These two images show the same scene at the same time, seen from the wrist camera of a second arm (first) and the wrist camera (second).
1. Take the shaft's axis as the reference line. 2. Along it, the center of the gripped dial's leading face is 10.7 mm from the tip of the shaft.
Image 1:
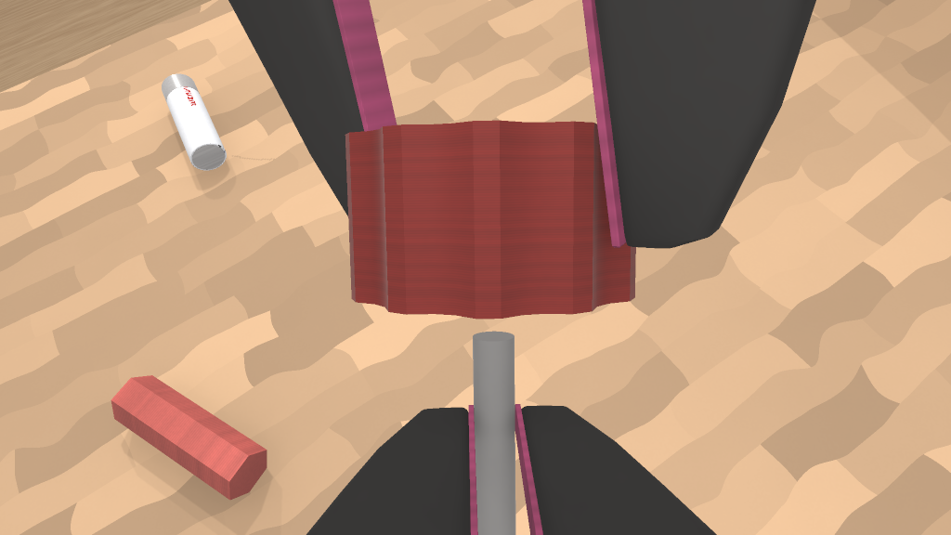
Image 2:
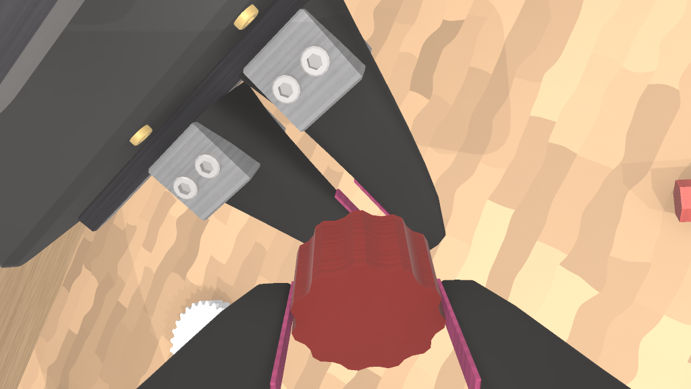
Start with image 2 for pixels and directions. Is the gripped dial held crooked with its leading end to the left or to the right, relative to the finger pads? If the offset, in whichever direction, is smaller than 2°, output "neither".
neither
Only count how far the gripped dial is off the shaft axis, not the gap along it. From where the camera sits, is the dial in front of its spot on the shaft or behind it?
in front
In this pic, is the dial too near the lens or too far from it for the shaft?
Too near
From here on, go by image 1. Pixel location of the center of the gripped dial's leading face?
(492, 289)
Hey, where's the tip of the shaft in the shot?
(493, 336)
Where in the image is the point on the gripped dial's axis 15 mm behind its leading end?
(491, 140)
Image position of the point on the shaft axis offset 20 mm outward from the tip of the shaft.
(491, 195)
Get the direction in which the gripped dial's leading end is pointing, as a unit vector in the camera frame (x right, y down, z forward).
[0.01, 0.99, 0.13]
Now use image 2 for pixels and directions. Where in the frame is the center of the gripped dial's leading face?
(363, 264)
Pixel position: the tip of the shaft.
(421, 288)
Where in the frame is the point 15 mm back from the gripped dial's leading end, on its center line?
(367, 321)
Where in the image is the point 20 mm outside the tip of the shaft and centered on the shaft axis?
(435, 356)
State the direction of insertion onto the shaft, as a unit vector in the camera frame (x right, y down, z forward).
[-0.01, -0.56, 0.83]
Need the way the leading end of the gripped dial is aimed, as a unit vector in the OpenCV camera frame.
[-0.01, -0.56, 0.83]
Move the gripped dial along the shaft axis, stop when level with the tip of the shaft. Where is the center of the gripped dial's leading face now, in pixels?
(361, 232)
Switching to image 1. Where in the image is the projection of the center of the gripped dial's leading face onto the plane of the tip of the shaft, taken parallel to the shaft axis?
(494, 391)
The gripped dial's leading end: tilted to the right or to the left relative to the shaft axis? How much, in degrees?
left, 0.2°
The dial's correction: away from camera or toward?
Away from the camera.
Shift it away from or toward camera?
Away
